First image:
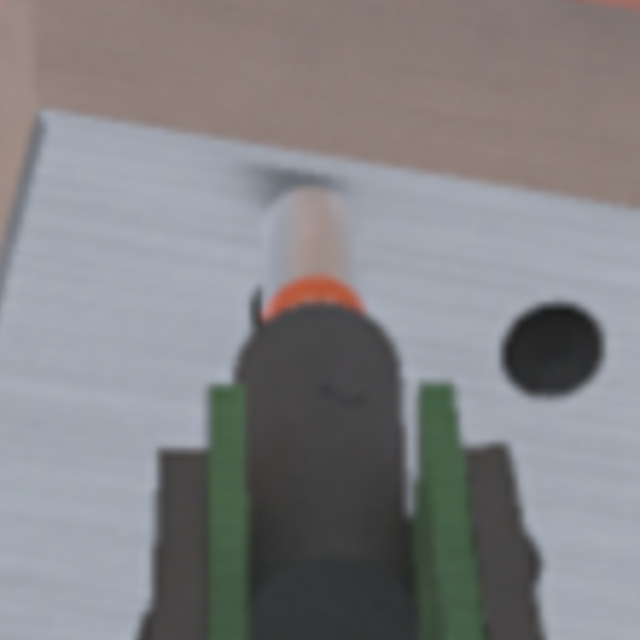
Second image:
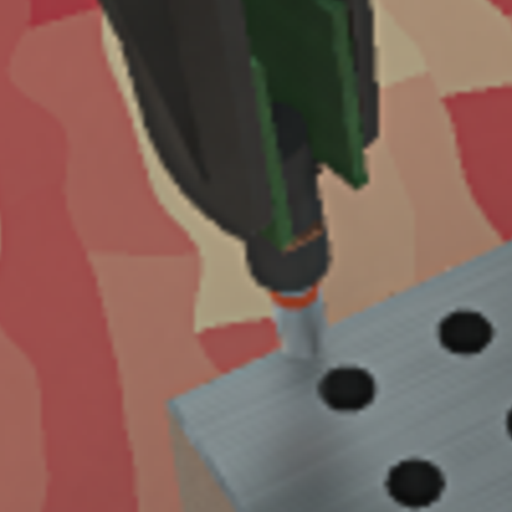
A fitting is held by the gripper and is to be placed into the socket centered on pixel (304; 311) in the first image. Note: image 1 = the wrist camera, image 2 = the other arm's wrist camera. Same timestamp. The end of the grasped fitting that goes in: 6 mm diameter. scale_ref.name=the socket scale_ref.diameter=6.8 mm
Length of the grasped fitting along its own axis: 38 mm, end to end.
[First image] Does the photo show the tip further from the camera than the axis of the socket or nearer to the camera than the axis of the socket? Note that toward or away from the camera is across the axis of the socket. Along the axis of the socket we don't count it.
nearer

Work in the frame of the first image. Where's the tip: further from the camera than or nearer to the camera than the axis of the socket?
nearer

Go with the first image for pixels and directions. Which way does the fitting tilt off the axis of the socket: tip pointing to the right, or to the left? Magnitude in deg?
right, 5°

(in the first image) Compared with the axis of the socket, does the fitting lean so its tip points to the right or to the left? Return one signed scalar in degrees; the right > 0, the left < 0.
+5

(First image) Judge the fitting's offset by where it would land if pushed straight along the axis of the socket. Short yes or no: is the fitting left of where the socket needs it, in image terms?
No
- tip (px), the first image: [309, 230]
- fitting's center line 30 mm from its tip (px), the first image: [325, 532]
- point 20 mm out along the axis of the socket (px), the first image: [342, 505]
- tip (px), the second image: [304, 338]
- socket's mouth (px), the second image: [347, 388]
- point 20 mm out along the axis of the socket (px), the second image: [342, 282]
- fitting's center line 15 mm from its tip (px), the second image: [290, 264]
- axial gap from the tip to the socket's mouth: 0.0031 m
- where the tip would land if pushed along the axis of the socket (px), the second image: [305, 354]
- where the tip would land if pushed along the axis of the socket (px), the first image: [304, 204]

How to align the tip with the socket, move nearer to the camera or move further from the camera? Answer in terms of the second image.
nearer

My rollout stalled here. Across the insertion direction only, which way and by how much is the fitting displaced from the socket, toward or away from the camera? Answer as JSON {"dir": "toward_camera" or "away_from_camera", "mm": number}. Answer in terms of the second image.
{"dir": "away_from_camera", "mm": 5.4}
